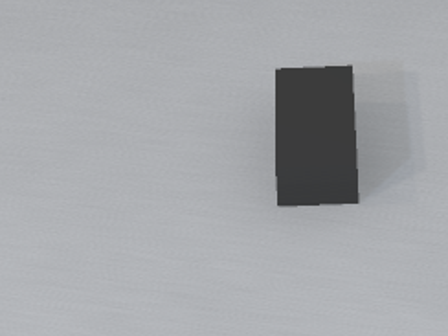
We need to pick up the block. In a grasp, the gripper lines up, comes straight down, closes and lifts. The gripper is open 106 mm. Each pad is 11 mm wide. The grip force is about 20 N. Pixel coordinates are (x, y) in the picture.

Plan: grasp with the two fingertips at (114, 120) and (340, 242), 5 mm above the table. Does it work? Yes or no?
No
